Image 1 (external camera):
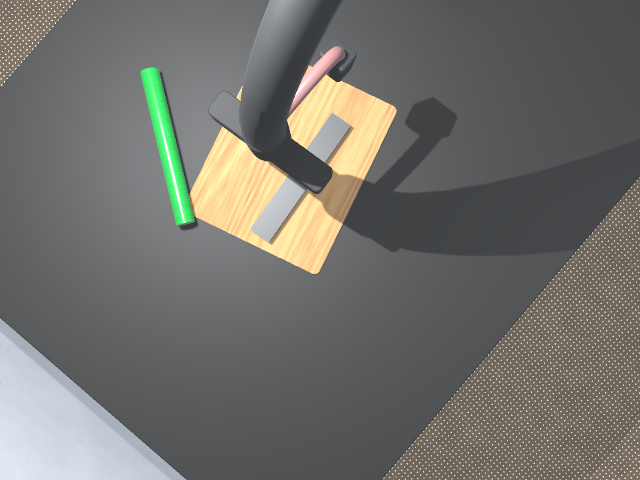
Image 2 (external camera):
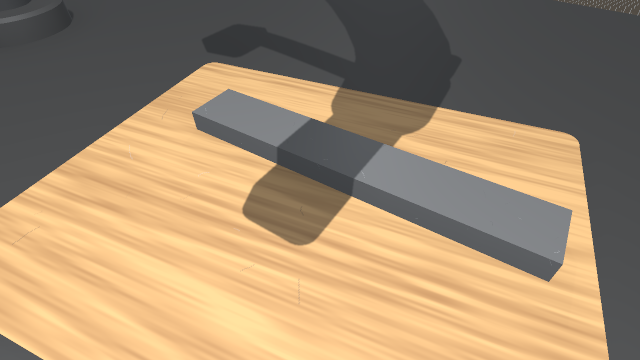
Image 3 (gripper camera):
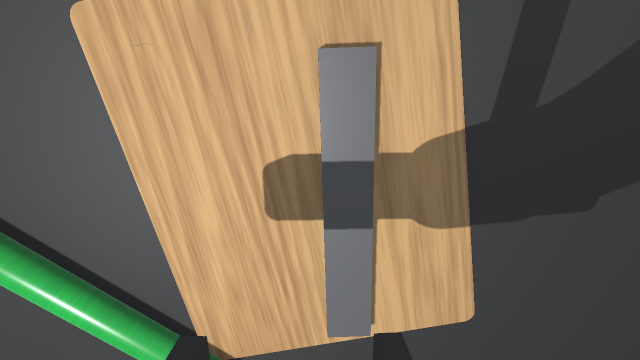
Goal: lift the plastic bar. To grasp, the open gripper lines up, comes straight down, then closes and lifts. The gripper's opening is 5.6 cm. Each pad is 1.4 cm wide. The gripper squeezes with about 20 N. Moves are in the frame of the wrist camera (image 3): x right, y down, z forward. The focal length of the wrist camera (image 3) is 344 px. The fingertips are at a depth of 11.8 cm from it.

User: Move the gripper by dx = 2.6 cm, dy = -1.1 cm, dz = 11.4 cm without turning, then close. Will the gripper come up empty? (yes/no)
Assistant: no
